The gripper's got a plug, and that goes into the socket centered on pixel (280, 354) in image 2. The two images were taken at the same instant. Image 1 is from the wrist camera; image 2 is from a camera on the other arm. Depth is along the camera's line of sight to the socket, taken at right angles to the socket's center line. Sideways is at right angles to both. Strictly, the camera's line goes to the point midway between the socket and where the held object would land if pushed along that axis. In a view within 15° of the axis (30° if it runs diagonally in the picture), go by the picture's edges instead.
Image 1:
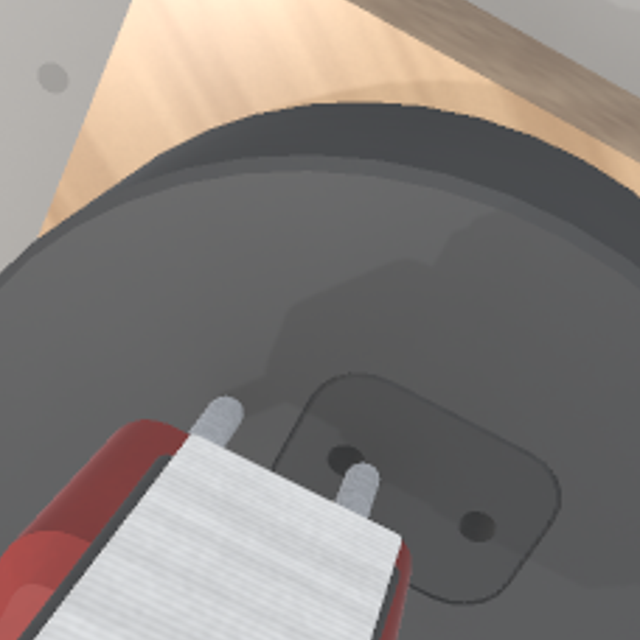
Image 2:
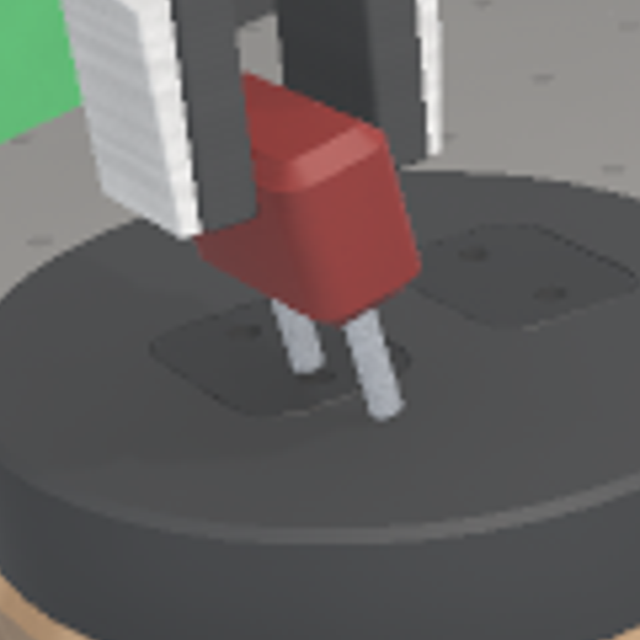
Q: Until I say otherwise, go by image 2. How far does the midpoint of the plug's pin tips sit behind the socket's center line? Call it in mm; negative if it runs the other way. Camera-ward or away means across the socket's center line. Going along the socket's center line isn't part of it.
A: -13.6
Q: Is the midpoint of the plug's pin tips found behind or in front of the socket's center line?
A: in front
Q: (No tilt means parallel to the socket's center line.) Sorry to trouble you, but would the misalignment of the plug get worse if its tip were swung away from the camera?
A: Yes
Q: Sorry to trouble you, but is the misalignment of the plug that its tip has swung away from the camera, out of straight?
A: Yes
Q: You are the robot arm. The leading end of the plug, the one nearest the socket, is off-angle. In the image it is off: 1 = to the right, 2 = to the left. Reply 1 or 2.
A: 1
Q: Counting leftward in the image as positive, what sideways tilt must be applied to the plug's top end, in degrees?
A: -11°
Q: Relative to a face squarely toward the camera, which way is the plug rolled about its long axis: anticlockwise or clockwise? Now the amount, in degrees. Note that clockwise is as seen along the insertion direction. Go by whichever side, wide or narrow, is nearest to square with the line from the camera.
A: anticlockwise, 26°
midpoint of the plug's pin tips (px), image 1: (295, 444)
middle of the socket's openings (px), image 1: (412, 494)
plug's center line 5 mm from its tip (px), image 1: (284, 465)
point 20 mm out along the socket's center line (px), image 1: (366, 626)
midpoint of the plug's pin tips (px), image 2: (347, 388)
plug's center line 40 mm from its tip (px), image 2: (268, 129)
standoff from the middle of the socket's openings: 0.7 mm
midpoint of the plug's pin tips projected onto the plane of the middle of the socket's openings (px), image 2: (347, 392)
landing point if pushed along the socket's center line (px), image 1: (297, 440)
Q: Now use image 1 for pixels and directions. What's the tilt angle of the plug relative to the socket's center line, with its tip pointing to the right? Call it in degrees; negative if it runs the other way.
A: -2
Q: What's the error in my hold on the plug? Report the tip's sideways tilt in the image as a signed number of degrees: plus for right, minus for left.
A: -2°
